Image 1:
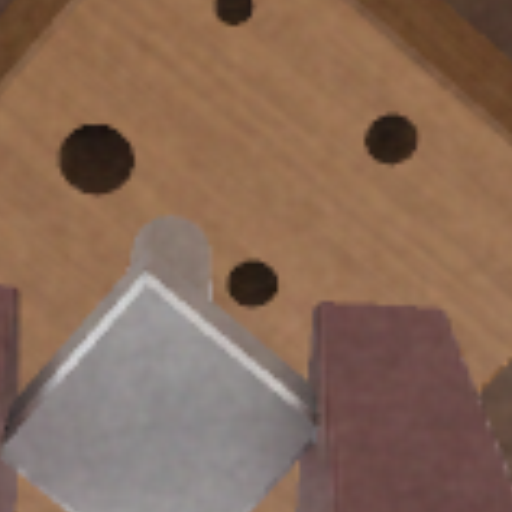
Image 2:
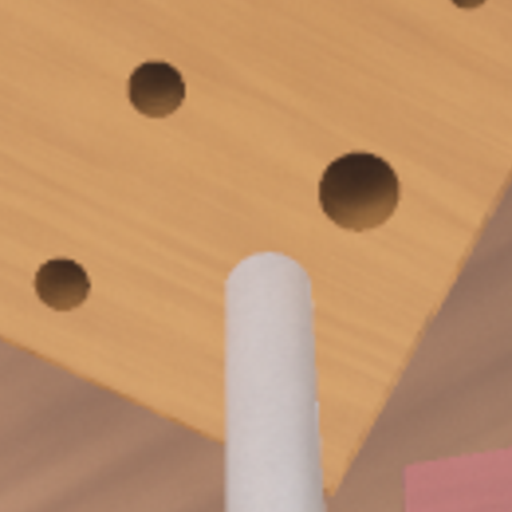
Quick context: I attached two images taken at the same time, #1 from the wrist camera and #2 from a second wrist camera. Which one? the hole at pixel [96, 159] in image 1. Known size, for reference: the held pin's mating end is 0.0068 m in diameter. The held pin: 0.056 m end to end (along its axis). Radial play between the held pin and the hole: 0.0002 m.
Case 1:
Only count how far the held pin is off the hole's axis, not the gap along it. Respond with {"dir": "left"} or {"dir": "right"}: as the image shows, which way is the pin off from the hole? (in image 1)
{"dir": "right"}
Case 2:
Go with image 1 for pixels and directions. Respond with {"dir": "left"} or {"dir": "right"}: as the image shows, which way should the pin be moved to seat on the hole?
{"dir": "left"}
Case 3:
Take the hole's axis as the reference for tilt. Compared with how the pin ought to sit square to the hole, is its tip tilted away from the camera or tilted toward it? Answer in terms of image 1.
Away from the camera
